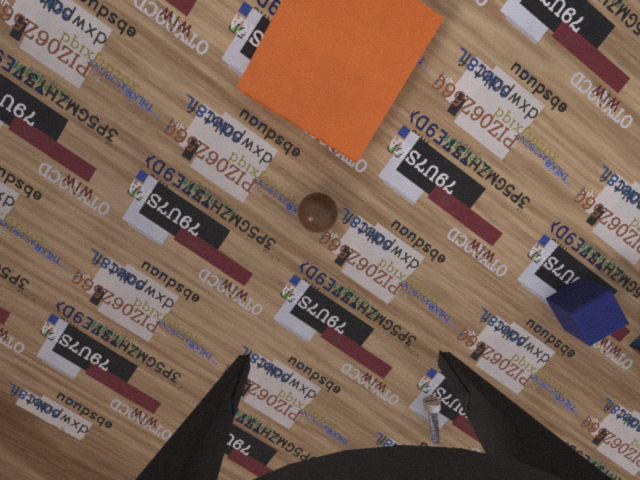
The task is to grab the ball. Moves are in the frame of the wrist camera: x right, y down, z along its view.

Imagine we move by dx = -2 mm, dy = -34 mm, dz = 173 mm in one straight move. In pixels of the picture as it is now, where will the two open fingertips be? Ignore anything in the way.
[286, 255] and [371, 254]

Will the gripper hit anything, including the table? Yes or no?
Yes

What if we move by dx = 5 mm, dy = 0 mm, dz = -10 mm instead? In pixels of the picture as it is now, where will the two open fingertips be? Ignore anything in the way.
[259, 370] and [461, 367]

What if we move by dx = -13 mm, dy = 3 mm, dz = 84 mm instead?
[255, 321] and [373, 319]
